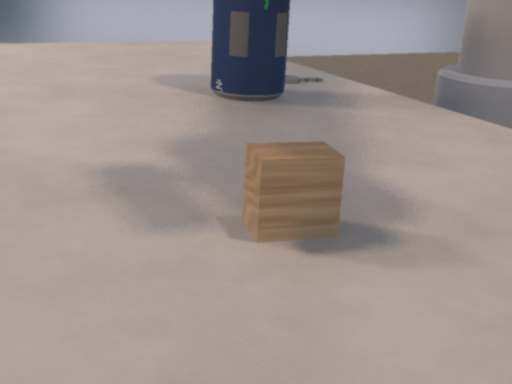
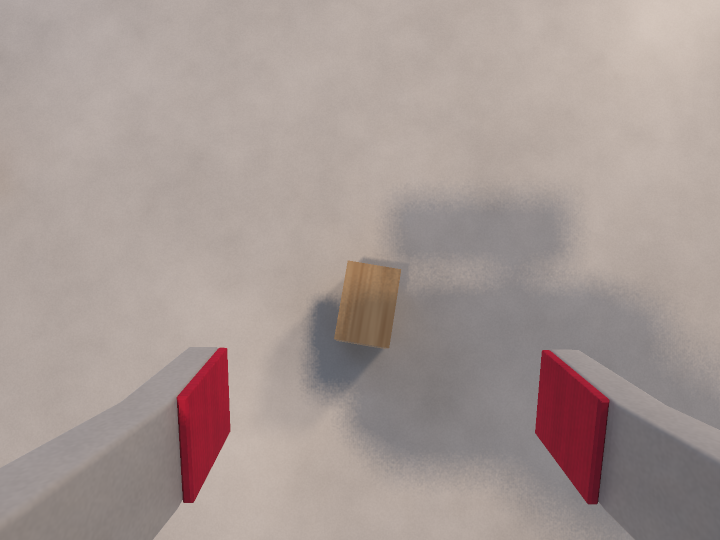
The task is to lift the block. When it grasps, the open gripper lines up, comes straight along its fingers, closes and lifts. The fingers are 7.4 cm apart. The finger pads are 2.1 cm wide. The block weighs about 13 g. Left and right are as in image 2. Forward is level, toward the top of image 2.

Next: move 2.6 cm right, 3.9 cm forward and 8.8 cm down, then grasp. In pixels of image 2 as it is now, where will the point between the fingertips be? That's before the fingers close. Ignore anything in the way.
(429, 284)

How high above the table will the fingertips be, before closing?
0.8 cm

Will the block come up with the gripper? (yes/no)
no

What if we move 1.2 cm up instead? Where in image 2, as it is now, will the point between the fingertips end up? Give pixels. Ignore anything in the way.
(387, 395)

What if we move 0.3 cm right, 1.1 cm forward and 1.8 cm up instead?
(402, 342)

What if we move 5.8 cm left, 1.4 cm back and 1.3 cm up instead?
(107, 468)
